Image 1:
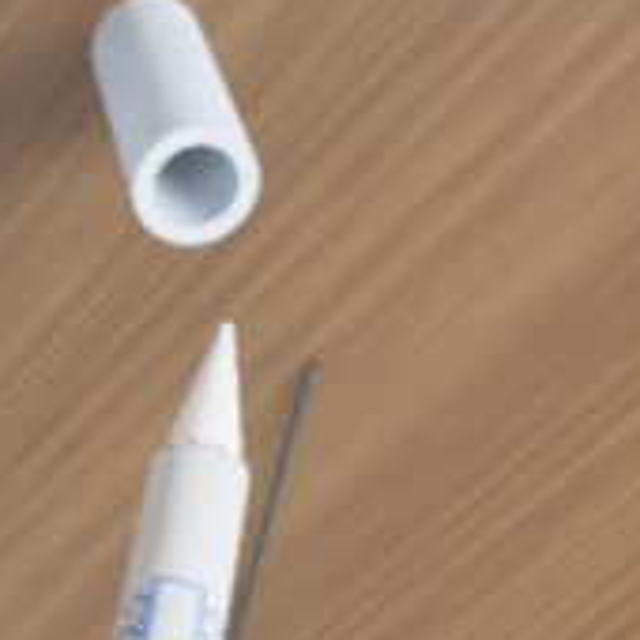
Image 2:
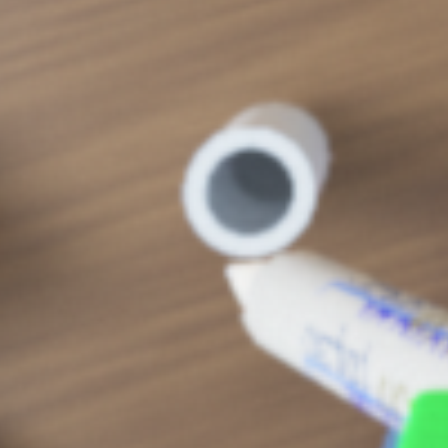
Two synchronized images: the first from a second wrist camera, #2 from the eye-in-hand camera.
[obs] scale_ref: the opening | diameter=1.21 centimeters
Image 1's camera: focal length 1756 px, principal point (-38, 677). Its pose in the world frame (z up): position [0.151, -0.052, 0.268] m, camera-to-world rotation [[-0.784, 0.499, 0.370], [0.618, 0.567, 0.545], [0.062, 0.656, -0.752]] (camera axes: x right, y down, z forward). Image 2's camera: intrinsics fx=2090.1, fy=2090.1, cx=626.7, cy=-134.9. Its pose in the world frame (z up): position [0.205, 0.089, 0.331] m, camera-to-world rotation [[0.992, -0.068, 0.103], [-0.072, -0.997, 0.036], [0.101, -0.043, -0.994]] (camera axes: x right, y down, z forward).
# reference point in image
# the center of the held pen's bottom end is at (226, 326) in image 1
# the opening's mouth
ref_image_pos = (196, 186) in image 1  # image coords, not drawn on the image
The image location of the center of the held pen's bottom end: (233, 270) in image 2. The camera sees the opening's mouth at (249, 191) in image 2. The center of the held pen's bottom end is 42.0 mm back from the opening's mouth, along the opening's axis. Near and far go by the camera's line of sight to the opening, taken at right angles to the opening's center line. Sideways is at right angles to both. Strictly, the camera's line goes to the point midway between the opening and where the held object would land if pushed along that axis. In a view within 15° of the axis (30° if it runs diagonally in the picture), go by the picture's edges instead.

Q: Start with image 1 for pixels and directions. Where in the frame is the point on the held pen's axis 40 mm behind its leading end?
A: (178, 582)
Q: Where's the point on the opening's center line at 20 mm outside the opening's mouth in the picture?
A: (221, 256)
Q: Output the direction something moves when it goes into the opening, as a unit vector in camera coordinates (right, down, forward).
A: [-0.06, -0.66, 0.75]
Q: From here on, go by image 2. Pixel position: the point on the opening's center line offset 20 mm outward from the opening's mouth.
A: (237, 209)
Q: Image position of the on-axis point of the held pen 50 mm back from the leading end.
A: (371, 342)
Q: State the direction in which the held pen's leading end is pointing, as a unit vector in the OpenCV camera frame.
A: [-0.42, 0.04, 0.90]
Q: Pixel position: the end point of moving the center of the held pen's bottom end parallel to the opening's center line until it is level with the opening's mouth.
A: (260, 223)
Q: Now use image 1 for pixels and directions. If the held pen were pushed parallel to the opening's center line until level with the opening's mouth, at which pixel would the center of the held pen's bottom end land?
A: (171, 168)
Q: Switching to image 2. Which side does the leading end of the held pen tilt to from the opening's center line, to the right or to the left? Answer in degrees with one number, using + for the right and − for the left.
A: -19
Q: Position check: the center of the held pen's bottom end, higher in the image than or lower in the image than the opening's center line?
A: lower
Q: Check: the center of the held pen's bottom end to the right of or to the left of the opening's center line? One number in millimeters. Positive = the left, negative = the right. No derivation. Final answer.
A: -1.4
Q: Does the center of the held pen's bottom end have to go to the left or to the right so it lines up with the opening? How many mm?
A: left, 1.4 mm
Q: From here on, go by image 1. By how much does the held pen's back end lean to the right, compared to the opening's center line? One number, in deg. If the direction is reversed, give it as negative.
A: -19
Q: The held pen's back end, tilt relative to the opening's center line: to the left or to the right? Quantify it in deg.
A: left, 19 deg
